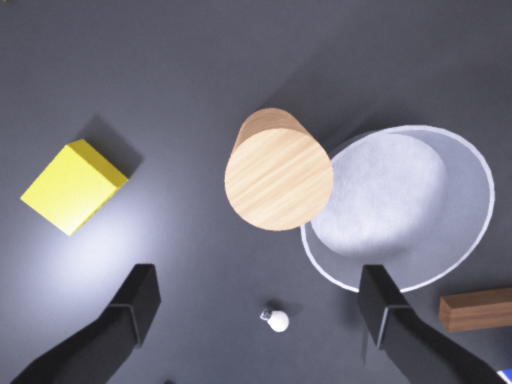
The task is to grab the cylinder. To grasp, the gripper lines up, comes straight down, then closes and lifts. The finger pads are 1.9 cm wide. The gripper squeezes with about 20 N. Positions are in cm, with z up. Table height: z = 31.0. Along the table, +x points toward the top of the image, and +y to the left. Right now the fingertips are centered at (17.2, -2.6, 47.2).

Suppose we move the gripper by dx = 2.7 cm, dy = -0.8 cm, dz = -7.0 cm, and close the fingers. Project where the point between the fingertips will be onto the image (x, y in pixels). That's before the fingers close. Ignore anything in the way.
(271, 175)

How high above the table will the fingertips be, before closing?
9.3 cm

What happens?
It's held firmly, and lifts cleanly.
